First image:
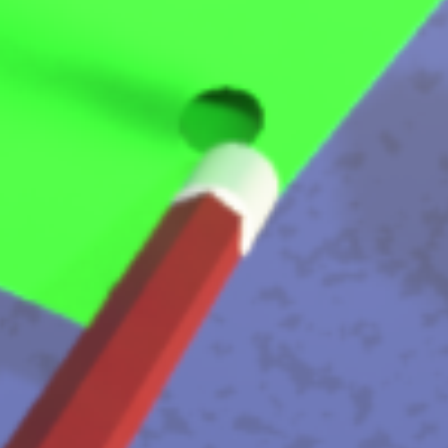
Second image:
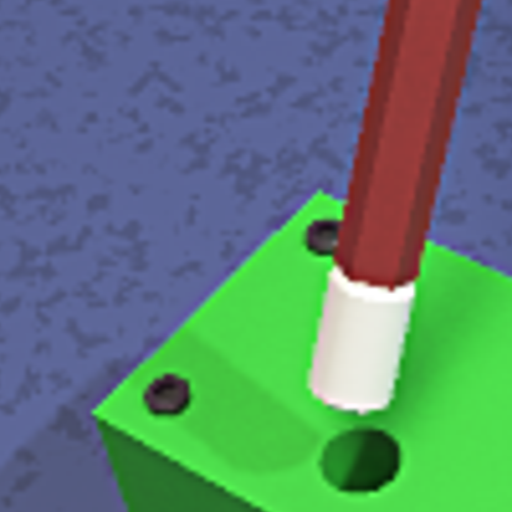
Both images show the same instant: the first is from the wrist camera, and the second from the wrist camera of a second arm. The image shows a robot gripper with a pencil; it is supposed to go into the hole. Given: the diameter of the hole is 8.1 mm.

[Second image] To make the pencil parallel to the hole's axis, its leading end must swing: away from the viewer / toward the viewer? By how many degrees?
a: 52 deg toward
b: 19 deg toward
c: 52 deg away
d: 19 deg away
d
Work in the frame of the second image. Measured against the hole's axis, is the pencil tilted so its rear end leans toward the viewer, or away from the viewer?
away
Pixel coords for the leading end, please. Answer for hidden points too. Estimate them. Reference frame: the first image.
(237, 180)
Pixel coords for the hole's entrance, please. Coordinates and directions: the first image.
(222, 121)
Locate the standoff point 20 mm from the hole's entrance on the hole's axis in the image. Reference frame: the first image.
(257, 252)
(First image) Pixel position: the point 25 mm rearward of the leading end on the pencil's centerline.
(173, 280)
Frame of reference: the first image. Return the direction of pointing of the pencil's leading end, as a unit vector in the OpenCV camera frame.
[0.34, -0.28, 0.90]
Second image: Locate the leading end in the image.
(348, 398)
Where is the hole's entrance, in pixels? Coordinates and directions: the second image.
(360, 460)
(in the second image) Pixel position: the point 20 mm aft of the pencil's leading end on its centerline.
(390, 199)
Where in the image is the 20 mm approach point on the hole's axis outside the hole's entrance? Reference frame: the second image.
(335, 317)
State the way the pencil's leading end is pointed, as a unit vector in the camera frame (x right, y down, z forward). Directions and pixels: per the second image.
[-0.24, 0.90, 0.38]
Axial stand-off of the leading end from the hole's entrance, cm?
0.91 cm
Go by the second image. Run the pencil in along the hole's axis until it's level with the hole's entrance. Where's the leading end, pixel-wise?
(359, 460)
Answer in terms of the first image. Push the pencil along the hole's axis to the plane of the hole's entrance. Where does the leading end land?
(222, 123)
